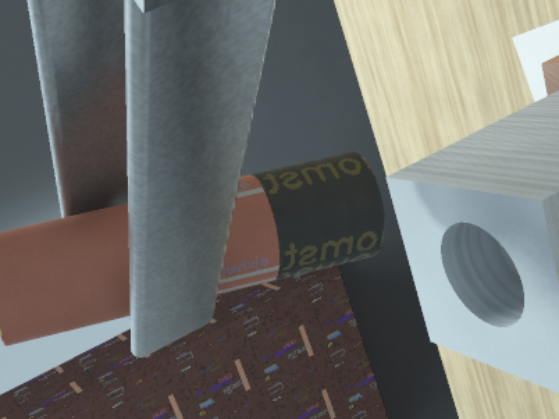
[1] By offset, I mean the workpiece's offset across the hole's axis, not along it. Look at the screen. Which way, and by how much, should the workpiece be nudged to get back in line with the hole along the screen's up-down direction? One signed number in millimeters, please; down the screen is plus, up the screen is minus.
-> +20.2 mm

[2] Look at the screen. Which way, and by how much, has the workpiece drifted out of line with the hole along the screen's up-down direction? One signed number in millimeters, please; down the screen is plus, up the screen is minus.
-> -20.2 mm

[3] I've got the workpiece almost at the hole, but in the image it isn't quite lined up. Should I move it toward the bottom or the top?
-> bottom

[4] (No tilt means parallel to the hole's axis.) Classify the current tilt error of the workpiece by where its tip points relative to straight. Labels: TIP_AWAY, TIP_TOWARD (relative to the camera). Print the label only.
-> TIP_TOWARD

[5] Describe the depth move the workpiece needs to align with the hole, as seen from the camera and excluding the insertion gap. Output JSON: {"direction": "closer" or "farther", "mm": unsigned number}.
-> {"direction": "closer", "mm": 1.5}

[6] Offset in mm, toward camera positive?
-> -1.5 mm

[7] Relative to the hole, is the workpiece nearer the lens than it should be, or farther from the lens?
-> Farther

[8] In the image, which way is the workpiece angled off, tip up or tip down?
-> Tip down
